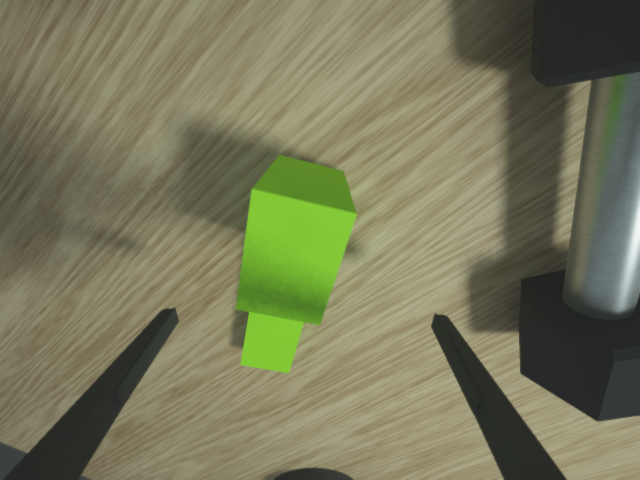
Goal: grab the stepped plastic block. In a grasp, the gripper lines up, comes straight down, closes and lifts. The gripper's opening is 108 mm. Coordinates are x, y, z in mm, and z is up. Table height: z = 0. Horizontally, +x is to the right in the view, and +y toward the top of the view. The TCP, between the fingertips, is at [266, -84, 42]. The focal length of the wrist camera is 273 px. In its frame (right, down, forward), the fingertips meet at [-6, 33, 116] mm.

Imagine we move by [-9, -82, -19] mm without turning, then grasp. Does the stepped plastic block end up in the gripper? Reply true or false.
false

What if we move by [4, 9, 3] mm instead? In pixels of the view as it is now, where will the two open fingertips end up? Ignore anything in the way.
[178, 302] and [449, 308]

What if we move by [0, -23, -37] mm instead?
[216, 300] and [402, 304]
